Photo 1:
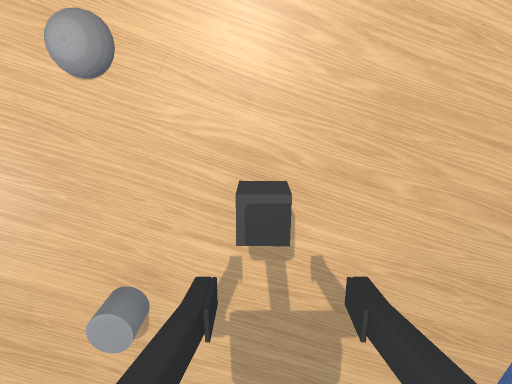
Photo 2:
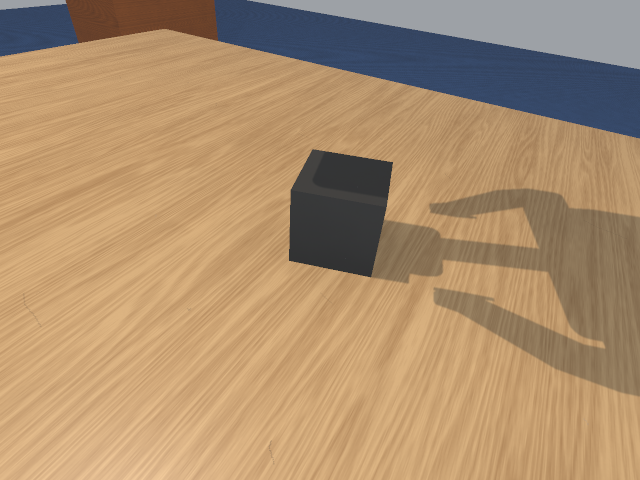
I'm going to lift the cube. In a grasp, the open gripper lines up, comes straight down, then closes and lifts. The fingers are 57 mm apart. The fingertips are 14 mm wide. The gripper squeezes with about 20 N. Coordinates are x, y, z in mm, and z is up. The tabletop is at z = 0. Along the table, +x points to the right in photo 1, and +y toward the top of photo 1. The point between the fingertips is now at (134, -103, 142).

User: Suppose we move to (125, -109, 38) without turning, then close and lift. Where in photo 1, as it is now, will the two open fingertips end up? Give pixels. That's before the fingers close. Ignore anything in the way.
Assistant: (224, 218) and (297, 218)

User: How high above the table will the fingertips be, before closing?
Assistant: 38 mm

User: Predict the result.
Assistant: It's held firmly, and lifts cleanly.

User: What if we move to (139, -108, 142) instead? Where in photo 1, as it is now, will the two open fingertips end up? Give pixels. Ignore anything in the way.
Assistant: (228, 299) and (356, 299)

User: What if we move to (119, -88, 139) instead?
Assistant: (182, 255) and (312, 255)

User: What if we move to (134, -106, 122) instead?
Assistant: (222, 272) and (334, 272)
